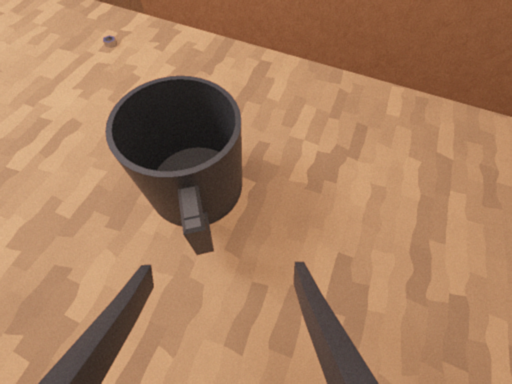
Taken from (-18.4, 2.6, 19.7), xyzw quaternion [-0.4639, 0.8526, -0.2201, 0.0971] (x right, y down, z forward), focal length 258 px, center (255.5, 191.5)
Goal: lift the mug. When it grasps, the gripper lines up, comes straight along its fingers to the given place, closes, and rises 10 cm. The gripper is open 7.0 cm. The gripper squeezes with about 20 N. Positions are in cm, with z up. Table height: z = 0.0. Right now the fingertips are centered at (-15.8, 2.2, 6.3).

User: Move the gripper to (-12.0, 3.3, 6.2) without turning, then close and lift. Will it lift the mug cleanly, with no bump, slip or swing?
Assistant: Yes.

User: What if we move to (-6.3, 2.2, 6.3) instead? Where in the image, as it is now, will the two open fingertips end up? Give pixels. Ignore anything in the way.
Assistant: (91, 144) and (204, 144)

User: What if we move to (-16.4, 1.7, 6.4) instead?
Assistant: (166, 279) and (308, 275)

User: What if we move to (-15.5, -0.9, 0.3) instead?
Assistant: (216, 263) and (310, 261)

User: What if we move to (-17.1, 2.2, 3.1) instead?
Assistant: (178, 304) and (297, 301)

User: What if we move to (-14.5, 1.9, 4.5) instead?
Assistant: (158, 259) and (278, 256)

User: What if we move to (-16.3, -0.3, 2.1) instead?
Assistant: (212, 271) and (317, 269)

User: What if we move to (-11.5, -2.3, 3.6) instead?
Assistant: (201, 192) and (301, 192)

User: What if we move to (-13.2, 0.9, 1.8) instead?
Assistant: (175, 245) and (274, 243)
